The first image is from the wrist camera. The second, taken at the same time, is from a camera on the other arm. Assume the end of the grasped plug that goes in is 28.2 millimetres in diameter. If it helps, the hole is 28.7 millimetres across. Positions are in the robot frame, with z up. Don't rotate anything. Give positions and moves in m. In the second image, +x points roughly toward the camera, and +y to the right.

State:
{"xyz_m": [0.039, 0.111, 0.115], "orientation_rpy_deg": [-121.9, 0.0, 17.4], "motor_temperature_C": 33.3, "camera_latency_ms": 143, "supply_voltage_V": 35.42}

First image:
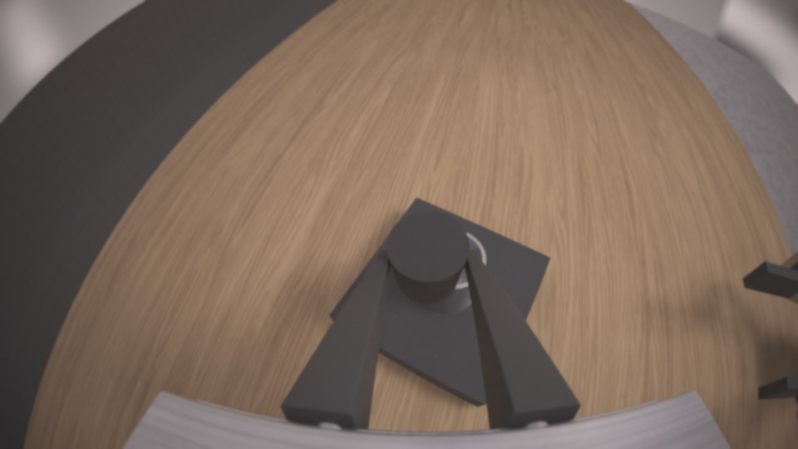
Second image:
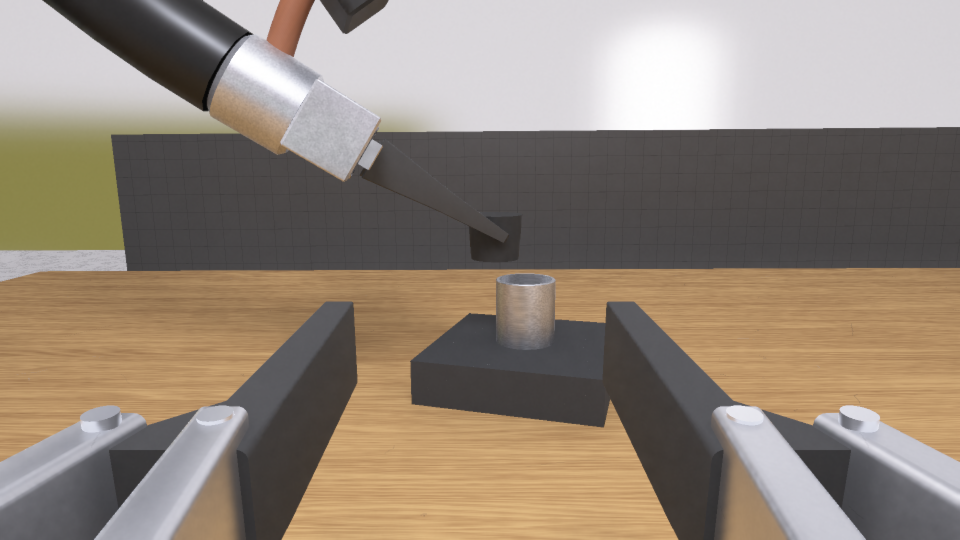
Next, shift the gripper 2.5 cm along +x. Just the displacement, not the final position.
[0.025, 0.000, 0.000]
